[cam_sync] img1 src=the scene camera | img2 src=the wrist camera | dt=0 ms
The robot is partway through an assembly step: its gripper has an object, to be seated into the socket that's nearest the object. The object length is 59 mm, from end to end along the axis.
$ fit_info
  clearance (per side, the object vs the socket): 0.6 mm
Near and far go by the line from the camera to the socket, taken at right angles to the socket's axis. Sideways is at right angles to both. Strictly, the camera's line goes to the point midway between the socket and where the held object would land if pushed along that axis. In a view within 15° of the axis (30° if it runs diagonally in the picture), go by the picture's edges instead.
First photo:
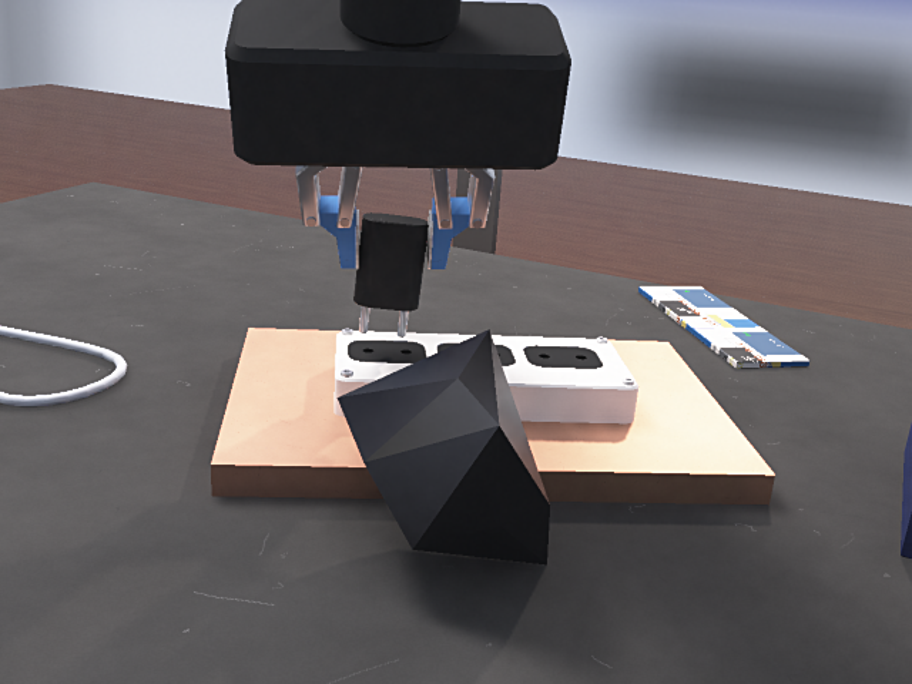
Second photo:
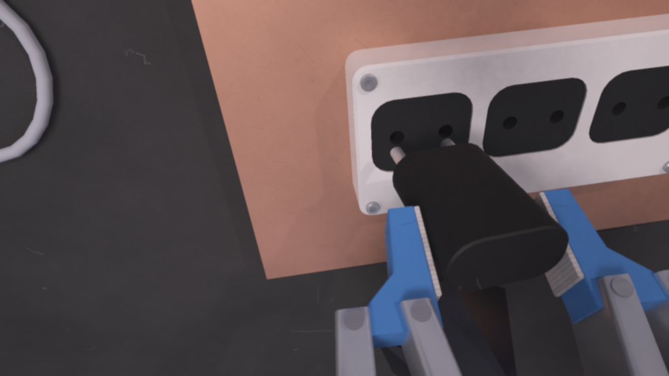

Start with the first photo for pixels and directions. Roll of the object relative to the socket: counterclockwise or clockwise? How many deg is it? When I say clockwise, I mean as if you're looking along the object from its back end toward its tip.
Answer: 0°
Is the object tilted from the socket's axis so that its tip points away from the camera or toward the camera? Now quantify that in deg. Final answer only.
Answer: Toward, 1°
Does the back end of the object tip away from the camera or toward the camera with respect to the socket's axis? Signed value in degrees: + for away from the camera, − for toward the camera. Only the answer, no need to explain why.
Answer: 1
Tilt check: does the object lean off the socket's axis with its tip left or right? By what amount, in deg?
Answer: Left, 4°
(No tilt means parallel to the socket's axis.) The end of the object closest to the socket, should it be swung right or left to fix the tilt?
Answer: It should be swung right.
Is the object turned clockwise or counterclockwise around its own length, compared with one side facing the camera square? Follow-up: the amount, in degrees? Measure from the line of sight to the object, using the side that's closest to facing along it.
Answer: Counterclockwise, 4°
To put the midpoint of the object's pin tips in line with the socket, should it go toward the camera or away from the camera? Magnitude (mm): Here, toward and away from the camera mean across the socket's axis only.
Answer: Away, 0.2 mm
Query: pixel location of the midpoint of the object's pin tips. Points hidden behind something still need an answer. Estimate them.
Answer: (382,334)
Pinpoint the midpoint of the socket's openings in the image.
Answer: (387,351)
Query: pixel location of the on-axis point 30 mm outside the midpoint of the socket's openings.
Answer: (390,294)
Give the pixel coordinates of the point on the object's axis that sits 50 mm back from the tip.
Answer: (394,236)
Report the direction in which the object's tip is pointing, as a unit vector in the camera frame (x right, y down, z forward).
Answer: [-0.14, 0.93, 0.33]
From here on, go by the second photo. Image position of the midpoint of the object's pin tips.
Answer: (420,147)
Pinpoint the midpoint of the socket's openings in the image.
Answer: (421,134)
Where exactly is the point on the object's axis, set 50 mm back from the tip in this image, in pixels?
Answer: (490,238)
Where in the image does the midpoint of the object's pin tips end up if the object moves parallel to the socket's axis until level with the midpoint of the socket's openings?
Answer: (413,135)
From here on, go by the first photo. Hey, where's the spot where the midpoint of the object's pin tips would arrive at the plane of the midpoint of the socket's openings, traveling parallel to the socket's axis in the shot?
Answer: (381,351)
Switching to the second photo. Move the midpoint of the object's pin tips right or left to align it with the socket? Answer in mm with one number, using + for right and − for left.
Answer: 2.6
